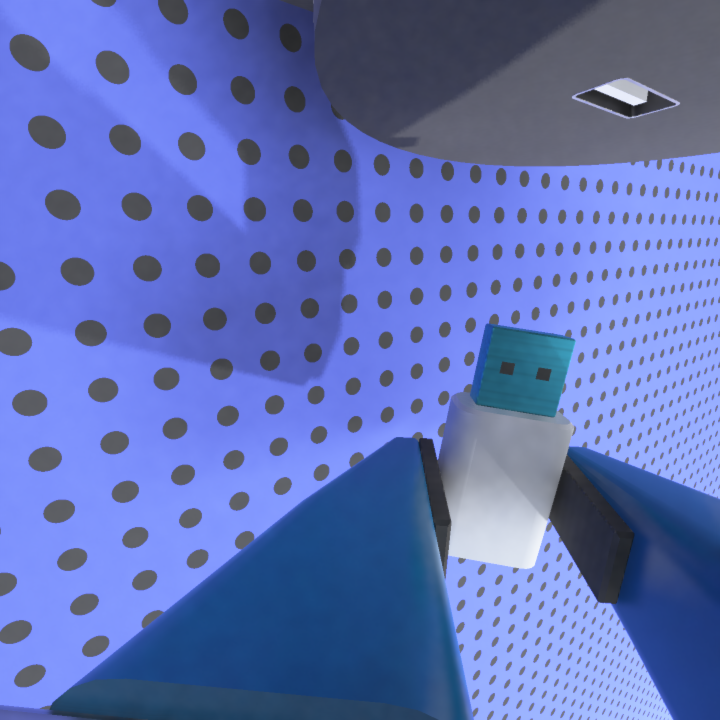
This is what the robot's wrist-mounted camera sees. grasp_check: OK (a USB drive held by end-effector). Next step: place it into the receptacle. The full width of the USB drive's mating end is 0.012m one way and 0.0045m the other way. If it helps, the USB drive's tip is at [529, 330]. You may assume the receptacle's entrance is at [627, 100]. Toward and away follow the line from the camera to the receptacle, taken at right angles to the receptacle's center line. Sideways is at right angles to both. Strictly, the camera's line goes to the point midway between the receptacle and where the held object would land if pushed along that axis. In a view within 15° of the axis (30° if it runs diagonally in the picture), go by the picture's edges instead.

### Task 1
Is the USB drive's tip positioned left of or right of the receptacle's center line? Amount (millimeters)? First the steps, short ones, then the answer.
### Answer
Tip at [529, 330], receptacle at [627, 100]
Gap along the axis ≈ 27.4 mm
Pushed straight in, it lands at [549, 124]
Its miss has a component of 76.0 px left
Scale that way ≈ 9.48 px/mm
Offset = 76.0 / 9.48 = 8.0 mm
Answer: 8.0 mm left
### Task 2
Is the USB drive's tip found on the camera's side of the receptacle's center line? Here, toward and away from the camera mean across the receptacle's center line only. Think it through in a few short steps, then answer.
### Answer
Tip at [529, 330], receptacle at [627, 100]
Gap along the axis ≈ 27.4 mm
Pushed straight in, it lands at [549, 124]
Its miss has a component of 13.0 px away from the camera
Scale that way ≈ 2.7 px/mm
Offset = 13.0 / 2.7 = 4.8 mm
Answer: no
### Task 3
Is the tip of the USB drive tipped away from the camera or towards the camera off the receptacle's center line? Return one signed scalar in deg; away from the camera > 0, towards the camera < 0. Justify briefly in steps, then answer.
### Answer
If it were straight, the USB drive would be seen about 99° from end-on
It's seen about 94° from end-on
Its back end leans 99 - 94 = 5° towards the camera, so its tip points away from the camera
Answer: 5
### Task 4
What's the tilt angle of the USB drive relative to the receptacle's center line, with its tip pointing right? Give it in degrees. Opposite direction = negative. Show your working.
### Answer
Tip at [529, 330]
30 mm back along its center line: [485, 510]
If it were straight, that would be at [511, 509]
The difference has a component of 24.9 px left
At about 6.55 px/mm, that's 24.9 / 6.55 = 3.8 mm
Its back end leans asin(3.8 / 30) = 7° that way, so its tip points right
Answer: 7
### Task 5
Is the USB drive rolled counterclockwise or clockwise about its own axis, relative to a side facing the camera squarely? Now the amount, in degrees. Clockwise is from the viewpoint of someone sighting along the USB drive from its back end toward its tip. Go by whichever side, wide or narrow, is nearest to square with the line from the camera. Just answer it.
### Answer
20° clockwise
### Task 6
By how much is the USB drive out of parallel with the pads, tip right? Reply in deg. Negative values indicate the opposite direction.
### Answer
7
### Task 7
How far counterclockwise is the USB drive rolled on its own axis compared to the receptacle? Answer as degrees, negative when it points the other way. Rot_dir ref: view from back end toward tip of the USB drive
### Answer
36
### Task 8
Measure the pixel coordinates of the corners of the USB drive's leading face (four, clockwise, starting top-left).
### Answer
[485, 322], [563, 335], [577, 339], [492, 326]
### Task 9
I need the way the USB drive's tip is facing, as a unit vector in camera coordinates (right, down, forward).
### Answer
[0.15, -0.97, -0.21]
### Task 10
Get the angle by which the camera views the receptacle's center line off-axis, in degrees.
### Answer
73
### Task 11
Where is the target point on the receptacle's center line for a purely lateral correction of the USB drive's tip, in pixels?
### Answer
[593, 340]
